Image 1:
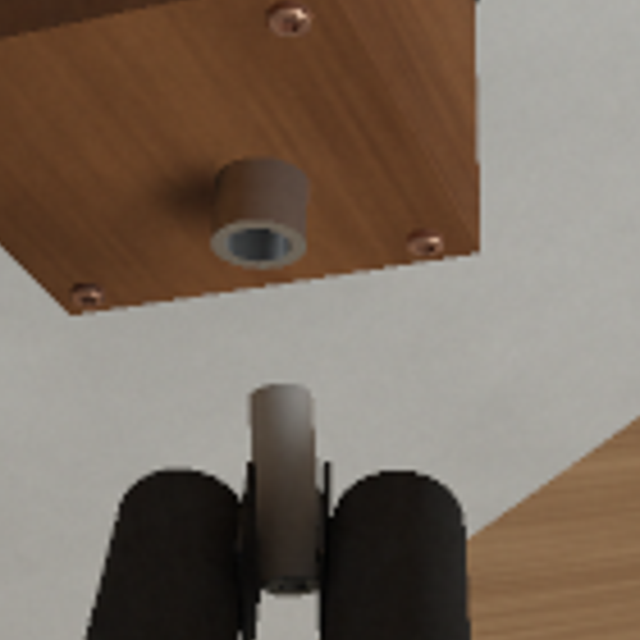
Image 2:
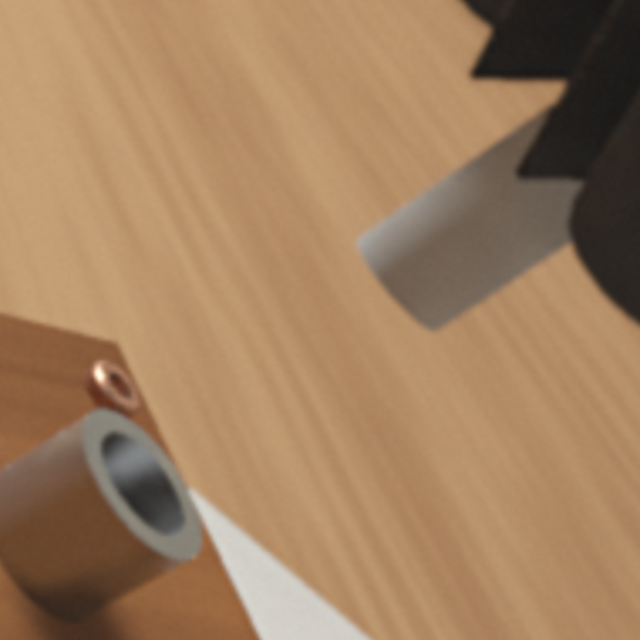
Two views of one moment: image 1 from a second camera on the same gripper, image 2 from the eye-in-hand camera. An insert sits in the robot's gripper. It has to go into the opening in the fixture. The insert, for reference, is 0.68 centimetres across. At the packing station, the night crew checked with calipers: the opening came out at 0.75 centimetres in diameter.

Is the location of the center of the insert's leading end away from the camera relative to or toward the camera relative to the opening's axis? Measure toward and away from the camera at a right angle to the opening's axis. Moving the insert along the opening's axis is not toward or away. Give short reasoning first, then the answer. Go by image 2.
Image 2: leading end at [397, 284], opening at [143, 483]
Image 1: leading end at [280, 396], opening at [258, 245]
Let g be the gap along the axis, d the offset away from image 2's camera, and s the offset downward in image 2
s ≈ -2.2 mm
In image 2 it looks 17.9 mm out along the axis: 0.91 g + 0.41 d = 17.9
In image 1 it looks 3.1 mm across the axis (right is positive): 0.71 d - 0.7 s = 3.1
Solving: g = 18.7 mm, d = 2.2 mm
Final answer: Away
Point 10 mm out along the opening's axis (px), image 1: [254, 323]
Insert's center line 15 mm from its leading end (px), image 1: [289, 527]
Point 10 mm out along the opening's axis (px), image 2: [280, 401]
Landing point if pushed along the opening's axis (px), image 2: [134, 445]
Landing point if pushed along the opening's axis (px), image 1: [286, 246]

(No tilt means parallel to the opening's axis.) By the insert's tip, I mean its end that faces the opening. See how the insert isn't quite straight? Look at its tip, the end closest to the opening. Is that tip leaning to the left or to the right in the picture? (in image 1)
Left

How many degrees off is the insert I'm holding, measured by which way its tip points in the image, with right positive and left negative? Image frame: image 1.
-6°
